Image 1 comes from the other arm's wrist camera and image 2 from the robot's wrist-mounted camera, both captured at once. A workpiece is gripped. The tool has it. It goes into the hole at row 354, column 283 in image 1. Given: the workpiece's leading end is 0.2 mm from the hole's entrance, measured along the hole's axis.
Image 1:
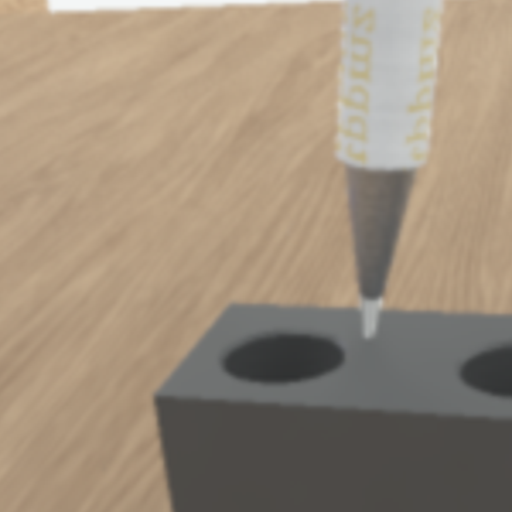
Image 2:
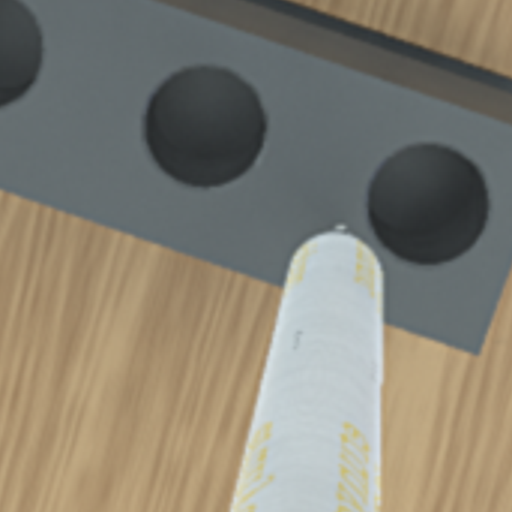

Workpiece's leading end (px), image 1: (368, 336)
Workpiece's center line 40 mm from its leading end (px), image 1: (387, 68)
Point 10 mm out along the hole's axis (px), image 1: (279, 294)
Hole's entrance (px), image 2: (428, 206)
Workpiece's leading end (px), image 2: (341, 229)
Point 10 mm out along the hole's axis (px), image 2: (436, 223)
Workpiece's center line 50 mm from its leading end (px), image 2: (329, 329)
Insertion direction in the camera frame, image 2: [0.02, -0.06, 1.00]
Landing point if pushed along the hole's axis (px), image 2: (341, 229)
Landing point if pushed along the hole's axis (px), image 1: (368, 338)
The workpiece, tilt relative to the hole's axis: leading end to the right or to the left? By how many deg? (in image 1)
Left, 5°
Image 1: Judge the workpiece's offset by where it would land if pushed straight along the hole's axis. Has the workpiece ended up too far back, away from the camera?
Yes
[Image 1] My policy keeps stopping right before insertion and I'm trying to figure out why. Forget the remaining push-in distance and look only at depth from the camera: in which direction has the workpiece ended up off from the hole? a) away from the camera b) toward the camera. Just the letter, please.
a
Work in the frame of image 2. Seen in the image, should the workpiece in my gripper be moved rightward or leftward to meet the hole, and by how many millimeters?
Rightward, 15 mm
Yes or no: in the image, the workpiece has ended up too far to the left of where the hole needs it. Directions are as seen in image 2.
Yes
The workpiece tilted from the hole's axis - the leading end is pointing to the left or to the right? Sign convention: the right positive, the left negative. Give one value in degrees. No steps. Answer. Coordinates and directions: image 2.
5
